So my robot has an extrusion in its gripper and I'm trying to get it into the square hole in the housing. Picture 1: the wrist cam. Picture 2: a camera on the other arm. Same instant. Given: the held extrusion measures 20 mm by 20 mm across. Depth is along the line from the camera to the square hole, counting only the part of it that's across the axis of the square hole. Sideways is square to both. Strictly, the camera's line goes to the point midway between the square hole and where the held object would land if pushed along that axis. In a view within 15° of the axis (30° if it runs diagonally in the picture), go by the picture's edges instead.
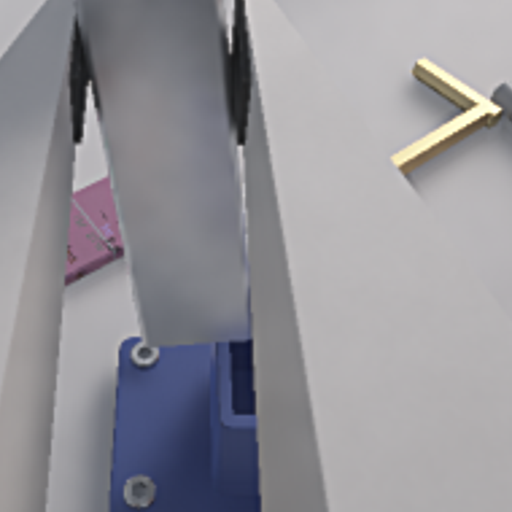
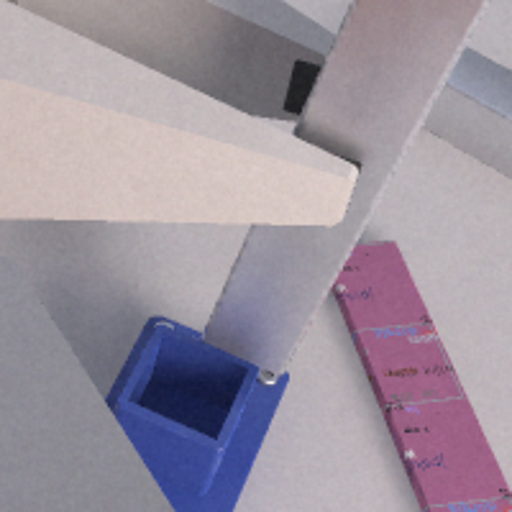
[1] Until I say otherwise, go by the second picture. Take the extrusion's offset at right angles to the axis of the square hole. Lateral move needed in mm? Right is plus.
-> -9.4 mm
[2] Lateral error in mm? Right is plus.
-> 9.4 mm
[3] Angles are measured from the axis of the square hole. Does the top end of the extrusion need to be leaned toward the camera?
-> Yes
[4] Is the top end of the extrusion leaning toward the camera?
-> No
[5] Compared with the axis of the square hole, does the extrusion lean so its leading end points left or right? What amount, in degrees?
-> Left, 4°
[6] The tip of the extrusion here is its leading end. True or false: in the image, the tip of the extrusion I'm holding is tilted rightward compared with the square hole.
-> False
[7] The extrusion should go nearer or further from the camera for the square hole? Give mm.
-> Nearer, 16.0 mm.
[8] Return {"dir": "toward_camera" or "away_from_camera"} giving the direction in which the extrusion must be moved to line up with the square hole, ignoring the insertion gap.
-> {"dir": "toward_camera"}
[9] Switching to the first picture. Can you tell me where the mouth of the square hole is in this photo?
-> (289, 359)
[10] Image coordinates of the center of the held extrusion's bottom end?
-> (197, 297)
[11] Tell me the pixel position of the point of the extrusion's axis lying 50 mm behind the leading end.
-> (166, 78)
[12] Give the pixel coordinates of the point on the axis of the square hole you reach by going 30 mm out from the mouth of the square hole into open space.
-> (307, 250)
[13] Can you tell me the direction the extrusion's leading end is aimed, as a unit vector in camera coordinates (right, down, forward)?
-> [0.10, 0.83, 0.54]
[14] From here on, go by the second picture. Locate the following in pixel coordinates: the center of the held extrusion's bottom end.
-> (253, 329)
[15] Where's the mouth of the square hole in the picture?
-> (189, 384)
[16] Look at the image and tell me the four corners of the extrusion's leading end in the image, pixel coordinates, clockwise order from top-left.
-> (226, 285), (305, 320), (282, 377), (199, 339)
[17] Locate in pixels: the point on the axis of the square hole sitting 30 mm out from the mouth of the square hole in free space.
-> (214, 308)
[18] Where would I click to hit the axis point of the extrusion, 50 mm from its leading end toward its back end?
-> (333, 169)
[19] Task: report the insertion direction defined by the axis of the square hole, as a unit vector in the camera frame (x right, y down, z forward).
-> [-0.02, 0.59, 0.80]
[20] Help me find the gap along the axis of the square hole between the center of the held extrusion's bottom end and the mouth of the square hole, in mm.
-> 6.6 mm
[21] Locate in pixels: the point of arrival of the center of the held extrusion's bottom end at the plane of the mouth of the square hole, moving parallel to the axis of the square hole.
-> (247, 345)
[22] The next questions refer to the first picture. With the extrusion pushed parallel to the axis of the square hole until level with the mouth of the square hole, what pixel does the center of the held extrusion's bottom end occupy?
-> (196, 320)
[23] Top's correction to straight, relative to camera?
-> 2° toward the camera.
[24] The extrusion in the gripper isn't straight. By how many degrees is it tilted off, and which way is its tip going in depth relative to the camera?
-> 2°, tip toward the camera
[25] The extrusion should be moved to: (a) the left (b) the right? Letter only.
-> b
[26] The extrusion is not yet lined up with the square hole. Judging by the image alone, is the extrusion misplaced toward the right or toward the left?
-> Toward the left
